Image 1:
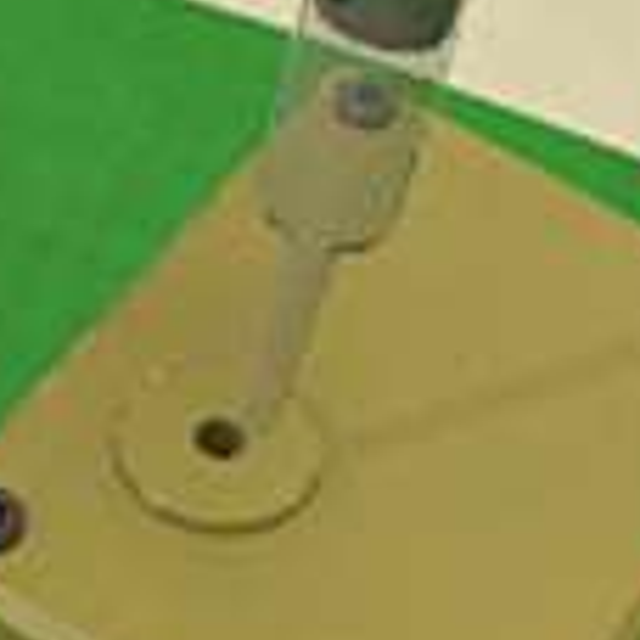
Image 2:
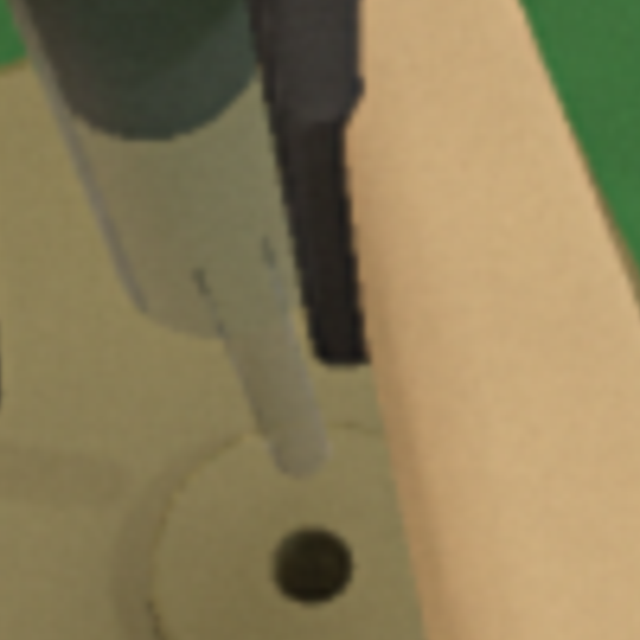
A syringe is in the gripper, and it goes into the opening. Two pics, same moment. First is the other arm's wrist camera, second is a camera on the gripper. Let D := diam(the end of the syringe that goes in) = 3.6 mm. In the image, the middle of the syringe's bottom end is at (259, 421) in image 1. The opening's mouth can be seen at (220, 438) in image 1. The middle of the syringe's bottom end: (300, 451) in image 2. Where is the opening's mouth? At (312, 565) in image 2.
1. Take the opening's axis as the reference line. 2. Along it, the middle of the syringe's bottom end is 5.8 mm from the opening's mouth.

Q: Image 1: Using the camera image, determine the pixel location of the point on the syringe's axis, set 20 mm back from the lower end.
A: (316, 233)
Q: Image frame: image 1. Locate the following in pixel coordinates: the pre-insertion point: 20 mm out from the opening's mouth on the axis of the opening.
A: (250, 271)
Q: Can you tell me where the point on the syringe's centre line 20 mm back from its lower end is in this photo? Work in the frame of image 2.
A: (234, 266)
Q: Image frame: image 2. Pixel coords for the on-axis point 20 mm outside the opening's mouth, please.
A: (296, 383)
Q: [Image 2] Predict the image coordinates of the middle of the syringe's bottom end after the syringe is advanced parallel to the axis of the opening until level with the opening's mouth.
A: (305, 502)
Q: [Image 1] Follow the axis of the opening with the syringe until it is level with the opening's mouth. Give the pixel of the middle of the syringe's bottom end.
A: (250, 466)
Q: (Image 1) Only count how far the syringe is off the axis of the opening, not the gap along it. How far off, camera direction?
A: 2 mm too close to the camera.
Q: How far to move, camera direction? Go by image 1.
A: 2 mm away from the camera.
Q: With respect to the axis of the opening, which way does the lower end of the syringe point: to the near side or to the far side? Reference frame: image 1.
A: Near side
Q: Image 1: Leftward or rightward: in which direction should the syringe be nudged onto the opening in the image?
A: Leftward
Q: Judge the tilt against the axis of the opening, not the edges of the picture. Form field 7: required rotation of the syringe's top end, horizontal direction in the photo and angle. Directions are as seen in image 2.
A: Right, 7°
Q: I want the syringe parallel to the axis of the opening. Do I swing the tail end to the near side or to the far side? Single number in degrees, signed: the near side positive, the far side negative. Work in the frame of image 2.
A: -1
